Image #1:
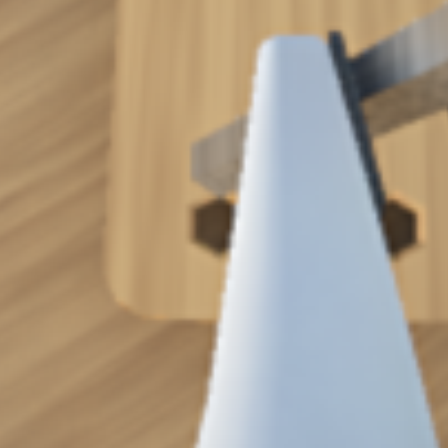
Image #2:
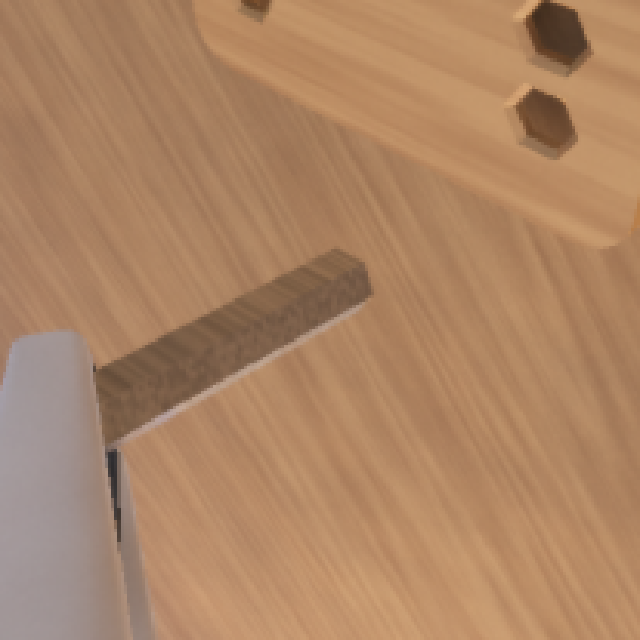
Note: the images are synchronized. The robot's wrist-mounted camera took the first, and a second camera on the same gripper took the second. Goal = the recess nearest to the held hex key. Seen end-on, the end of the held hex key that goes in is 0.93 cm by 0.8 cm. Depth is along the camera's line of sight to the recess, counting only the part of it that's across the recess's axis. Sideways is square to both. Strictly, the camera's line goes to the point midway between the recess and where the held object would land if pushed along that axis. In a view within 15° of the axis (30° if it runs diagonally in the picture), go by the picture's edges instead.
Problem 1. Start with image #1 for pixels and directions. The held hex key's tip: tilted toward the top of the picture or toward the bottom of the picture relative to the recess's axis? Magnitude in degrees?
2.3° up

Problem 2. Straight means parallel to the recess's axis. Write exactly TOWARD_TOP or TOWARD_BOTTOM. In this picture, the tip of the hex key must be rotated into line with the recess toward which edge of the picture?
TOWARD_BOTTOM
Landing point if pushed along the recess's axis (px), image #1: (205, 210)
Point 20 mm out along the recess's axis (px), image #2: (447, 199)

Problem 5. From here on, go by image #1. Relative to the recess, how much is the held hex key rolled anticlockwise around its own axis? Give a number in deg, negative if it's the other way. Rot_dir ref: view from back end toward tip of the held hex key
2.5
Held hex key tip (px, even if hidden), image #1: (217, 163)
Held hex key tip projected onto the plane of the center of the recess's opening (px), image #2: (525, 132)

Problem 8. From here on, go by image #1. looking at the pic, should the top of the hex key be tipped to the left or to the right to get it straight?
left

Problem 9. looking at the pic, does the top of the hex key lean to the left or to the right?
right
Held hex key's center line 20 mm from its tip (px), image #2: (245, 334)

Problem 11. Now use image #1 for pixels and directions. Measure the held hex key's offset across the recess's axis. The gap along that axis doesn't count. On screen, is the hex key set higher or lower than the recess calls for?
higher
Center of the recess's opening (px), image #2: (539, 122)
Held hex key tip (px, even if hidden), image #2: (348, 279)
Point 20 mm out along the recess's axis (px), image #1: (229, 202)
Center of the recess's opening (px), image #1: (221, 223)
